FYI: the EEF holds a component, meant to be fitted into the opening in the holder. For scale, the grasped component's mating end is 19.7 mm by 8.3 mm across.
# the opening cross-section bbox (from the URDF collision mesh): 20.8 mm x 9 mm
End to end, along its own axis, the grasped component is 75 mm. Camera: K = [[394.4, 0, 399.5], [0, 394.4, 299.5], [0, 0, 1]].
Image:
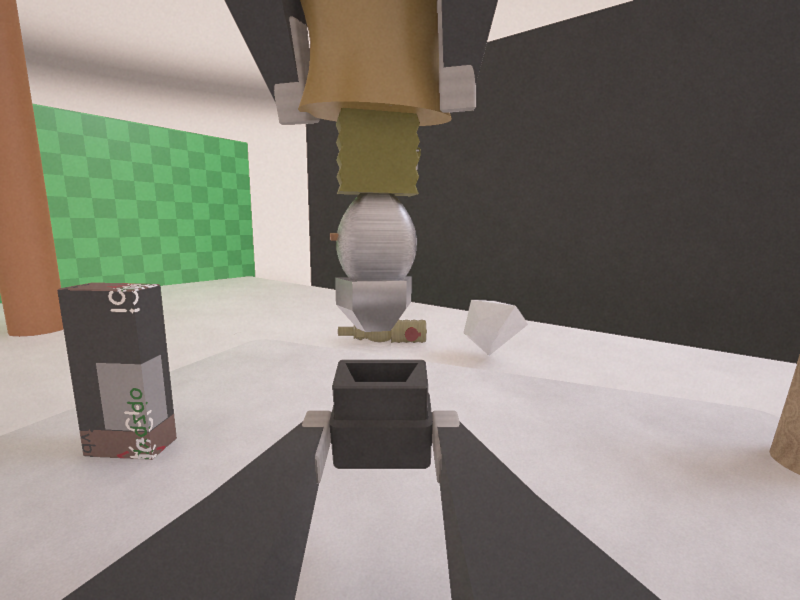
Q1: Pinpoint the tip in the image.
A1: [376, 329]
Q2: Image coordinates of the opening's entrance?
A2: [381, 372]
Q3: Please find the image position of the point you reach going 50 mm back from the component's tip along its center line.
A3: [377, 117]
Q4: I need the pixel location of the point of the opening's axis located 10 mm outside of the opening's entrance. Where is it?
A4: [380, 340]
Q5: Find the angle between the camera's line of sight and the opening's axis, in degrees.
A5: 56°
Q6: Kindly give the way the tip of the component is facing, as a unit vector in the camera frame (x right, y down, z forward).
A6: [-0.01, 0.98, 0.18]
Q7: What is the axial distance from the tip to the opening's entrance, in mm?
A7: 15.0 mm
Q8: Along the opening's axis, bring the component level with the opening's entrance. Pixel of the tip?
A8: [378, 379]
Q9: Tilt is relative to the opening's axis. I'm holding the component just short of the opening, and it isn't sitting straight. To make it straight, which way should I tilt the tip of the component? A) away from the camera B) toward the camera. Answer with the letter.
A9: A
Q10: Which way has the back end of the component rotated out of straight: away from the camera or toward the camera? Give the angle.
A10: Away from the camera, 13°
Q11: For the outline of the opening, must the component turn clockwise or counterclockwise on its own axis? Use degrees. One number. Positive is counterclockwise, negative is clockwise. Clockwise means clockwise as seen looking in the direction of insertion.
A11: -13
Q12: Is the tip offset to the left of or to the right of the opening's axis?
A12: left
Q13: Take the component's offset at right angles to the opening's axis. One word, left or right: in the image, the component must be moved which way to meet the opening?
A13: right
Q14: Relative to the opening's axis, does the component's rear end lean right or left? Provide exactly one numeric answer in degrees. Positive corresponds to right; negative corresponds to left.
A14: 2
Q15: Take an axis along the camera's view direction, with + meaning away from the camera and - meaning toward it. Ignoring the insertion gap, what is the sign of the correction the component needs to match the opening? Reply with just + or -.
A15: +
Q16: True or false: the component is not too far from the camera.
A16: True
